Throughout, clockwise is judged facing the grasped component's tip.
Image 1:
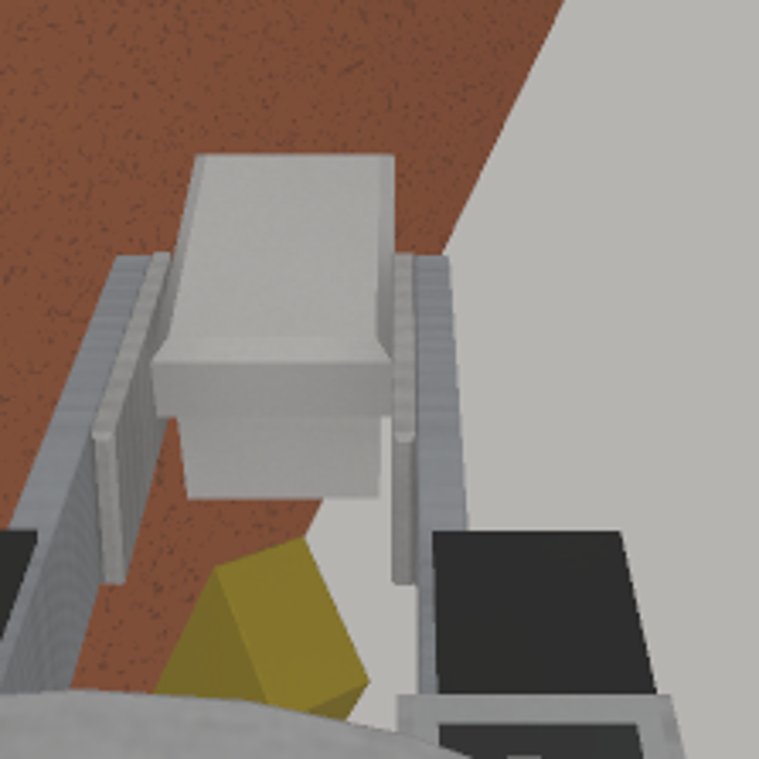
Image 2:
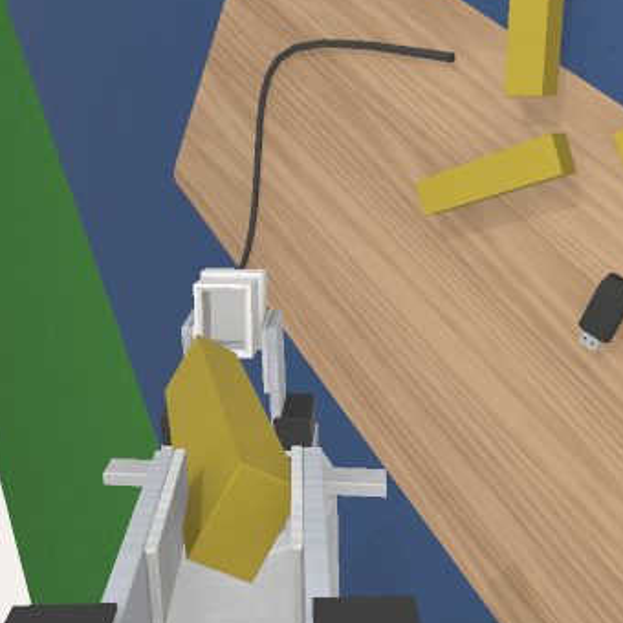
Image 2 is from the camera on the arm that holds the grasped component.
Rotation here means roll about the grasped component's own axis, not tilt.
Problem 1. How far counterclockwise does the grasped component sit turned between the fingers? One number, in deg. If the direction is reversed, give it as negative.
32
